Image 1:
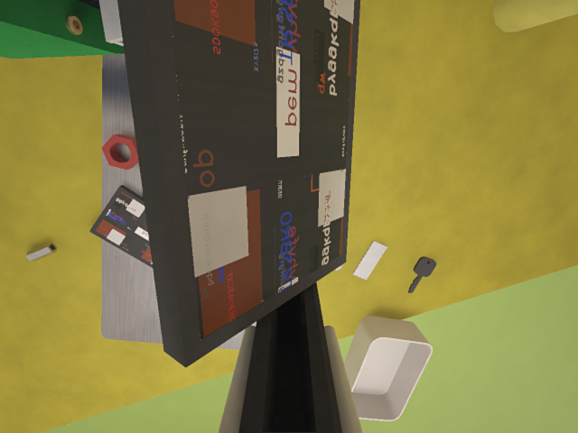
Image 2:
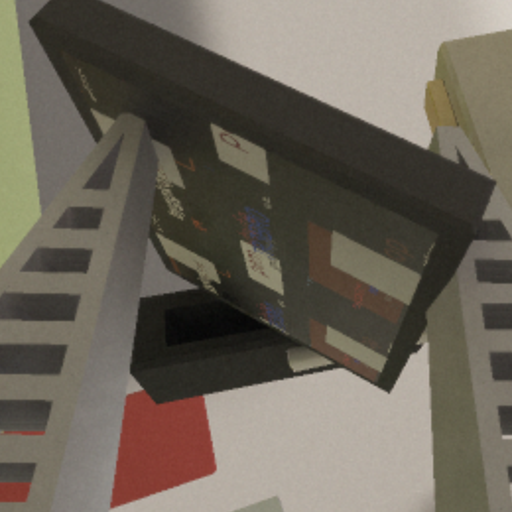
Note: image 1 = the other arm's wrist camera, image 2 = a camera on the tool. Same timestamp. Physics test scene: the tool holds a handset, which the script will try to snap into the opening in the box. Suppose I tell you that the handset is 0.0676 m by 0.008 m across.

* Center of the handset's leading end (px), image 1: [278, 297]
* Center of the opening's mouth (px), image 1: [288, 313]
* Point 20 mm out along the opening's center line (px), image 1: [289, 247]
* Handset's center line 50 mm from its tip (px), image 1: [277, 116]
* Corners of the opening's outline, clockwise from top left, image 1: [276, 260], [301, 260], [316, 431], [262, 431]
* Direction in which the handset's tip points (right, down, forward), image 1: [0.00, 0.96, 0.27]
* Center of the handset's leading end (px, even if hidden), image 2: [281, 316]
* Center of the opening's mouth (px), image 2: [294, 305]
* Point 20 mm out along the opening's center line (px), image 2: [296, 282]
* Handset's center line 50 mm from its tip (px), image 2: [271, 254]
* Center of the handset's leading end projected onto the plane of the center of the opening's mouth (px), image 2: [281, 318]
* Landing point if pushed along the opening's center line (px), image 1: [278, 305]
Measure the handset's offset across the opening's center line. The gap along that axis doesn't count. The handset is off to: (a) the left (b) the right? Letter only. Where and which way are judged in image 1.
a
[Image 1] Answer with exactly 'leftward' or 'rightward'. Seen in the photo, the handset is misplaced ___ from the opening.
leftward
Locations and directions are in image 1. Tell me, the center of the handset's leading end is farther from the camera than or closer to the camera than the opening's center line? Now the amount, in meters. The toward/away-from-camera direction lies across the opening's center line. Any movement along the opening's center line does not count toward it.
Farther, 0.004 m
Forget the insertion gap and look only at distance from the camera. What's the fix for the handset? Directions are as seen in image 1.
Move it toward the camera.
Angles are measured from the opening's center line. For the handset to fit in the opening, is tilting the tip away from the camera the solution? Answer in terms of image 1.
Yes
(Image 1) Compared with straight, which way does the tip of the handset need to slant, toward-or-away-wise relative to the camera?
Away from the camera
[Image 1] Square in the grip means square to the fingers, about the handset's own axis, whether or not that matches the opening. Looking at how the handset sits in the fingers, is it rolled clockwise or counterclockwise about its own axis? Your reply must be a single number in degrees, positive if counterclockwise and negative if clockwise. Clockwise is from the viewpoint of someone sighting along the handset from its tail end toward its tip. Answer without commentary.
-26.8
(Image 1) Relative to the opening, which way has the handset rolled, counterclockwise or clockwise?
Clockwise
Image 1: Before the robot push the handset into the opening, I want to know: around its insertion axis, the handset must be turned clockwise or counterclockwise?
Counterclockwise
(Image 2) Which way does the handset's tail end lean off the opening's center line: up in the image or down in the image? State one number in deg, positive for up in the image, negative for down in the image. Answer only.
-0.6
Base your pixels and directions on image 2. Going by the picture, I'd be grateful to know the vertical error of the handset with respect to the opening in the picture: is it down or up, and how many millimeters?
Down, 4 mm
